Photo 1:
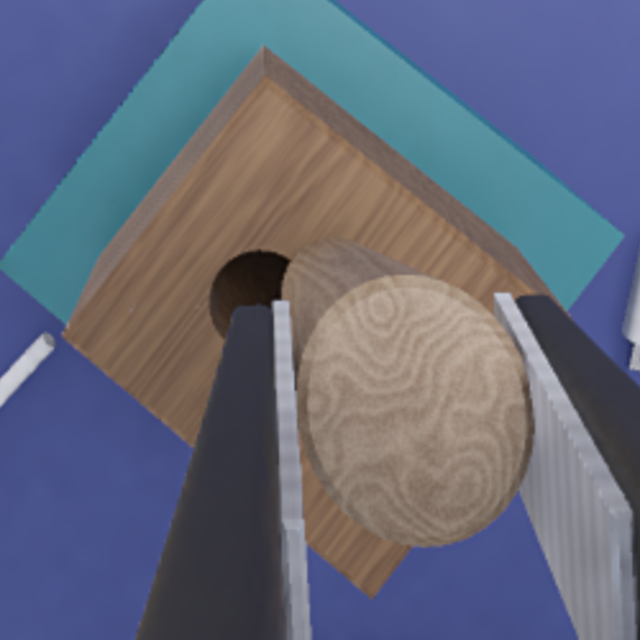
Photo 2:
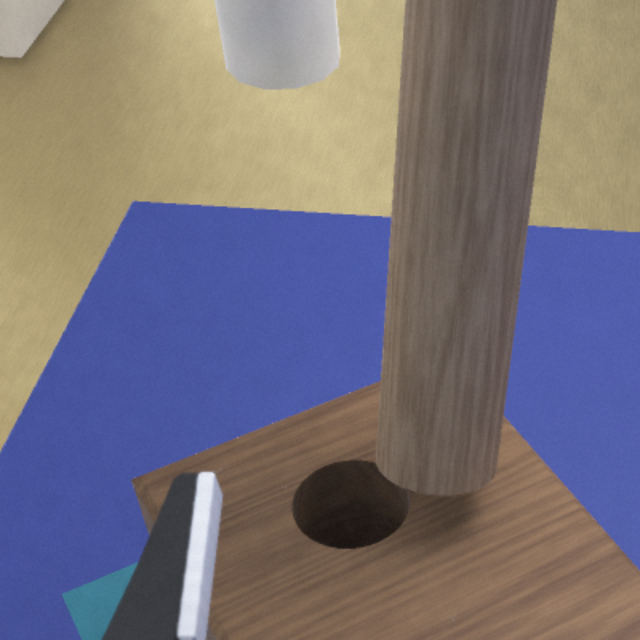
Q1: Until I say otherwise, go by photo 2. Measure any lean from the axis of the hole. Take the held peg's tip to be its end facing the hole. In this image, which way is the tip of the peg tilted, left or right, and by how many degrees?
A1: Left, 7 degrees
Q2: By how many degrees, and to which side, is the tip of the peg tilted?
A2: 7° to the left
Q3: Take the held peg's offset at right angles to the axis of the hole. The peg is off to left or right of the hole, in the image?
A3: Right
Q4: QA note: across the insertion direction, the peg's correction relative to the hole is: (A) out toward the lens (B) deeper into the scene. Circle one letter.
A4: B
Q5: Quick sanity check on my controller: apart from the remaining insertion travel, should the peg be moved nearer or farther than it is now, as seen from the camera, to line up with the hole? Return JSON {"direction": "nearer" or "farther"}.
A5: {"direction": "farther"}
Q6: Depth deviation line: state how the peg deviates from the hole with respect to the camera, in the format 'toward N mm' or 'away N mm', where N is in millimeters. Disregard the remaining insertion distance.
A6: toward 2 mm
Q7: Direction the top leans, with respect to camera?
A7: Away from the camera.
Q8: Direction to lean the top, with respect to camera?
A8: Toward the camera.
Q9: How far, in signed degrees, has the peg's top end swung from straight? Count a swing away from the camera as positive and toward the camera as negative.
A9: +16°
